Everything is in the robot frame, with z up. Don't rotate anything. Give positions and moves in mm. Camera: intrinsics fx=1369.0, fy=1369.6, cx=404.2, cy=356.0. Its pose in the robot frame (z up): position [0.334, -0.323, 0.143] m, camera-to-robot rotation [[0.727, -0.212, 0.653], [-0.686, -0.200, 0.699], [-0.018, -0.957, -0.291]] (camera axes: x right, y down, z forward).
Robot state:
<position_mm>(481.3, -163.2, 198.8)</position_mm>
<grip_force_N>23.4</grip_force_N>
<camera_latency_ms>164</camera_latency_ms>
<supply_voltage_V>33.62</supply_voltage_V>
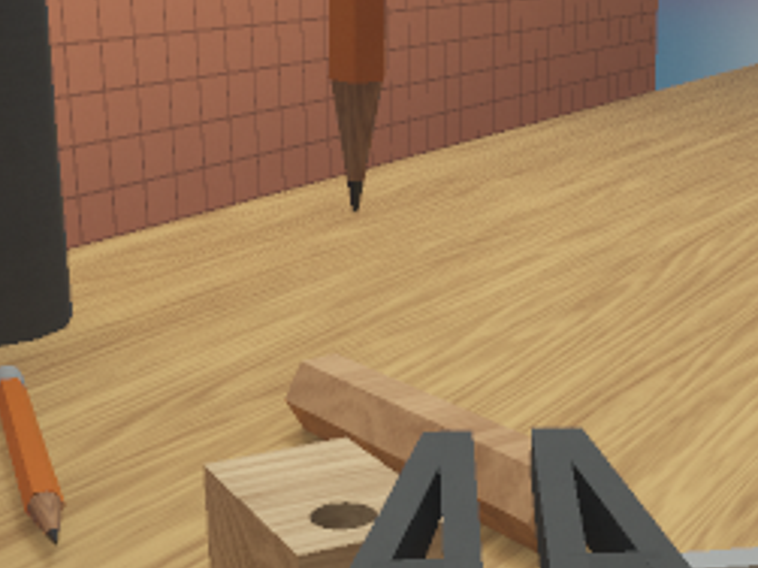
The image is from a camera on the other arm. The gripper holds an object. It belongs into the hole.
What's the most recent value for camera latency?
164 ms
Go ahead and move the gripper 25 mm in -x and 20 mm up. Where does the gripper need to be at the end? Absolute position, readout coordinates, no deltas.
(456.3, -163.2, 218.8)
